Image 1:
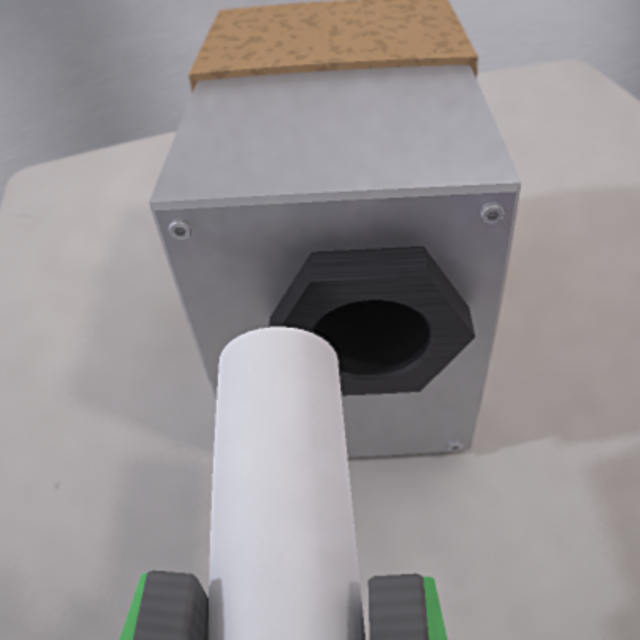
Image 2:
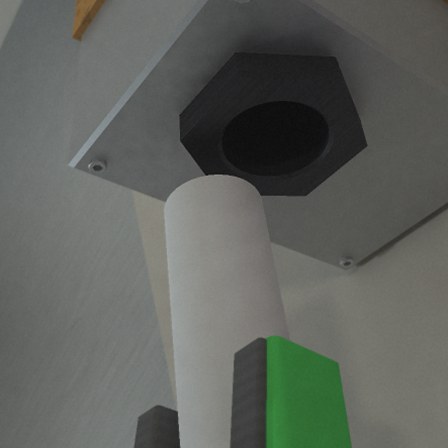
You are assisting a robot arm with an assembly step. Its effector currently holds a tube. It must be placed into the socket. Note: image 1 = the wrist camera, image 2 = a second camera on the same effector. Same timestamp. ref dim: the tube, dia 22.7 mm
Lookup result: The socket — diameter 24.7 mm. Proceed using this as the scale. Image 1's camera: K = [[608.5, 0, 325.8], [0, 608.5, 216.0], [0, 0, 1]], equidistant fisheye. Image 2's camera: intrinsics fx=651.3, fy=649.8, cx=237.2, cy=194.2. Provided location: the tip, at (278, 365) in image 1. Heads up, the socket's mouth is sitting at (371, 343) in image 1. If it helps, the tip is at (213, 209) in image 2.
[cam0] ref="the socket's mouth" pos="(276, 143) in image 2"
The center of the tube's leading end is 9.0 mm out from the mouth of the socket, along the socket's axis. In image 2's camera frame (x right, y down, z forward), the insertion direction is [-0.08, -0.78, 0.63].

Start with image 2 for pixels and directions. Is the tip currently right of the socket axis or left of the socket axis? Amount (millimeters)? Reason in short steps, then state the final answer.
Tip at (213, 209), socket at (276, 143)
Gap along the axis ≈ 9.0 mm
Pushed straight in, it lands at (211, 179)
Its miss has a component of 68.5 px left
Scale that way ≈ 4.29 px/mm
Offset = 68.5 / 4.29 = 16.0 mm
=> Left, 16.0 mm
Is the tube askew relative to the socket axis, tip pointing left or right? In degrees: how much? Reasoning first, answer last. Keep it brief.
Tip at (213, 209)
30 mm back along its center line: (228, 321)
If it were straight, that would be at (222, 326)
The difference has a component of 7.5 px right
At about 4.98 px/mm, that's 7.5 / 4.98 = 1.5 mm
Its back end leans asin(1.5 / 30) = 3° that way, so its tip points left
=> Left, 3 degrees
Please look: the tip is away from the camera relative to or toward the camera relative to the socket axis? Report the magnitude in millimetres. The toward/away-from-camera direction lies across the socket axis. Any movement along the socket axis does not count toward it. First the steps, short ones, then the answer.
Image 2: tip at (213, 209), socket at (276, 143)
Image 1: tip at (278, 365), socket at (371, 343)
Let g be the gap along the axis, d the offset away from image 2's camera, and s the offset to the right in image 2
s ≈ -16.0 mm
In image 2 it looks 12.5 mm out along the axis: 0.73 g + 0.68 d + 0.05 s = 12.5
In image 1 it looks -17.9 mm across the axis (right is positive): -0.76 d + 0.65 s = -17.9
Solving: g = 9.0 mm, d = 9.9 mm
=> Away, 9.9 mm
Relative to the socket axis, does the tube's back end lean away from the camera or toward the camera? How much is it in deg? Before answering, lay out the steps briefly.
If it were straight, the tube would be seen about 52° from end-on
It's seen about 49° from end-on
Its back end leans 52 - 49 = 3° toward the camera, so its tip points away from the camera
=> Toward, 3 degrees
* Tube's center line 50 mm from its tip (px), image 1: (286, 626)
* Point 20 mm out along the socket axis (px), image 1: (375, 426)
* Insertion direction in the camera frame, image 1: [0.01, -0.63, 0.78]
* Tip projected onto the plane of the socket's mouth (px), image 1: (281, 330)
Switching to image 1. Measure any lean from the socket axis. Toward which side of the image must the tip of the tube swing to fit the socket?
Right
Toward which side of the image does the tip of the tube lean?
Left
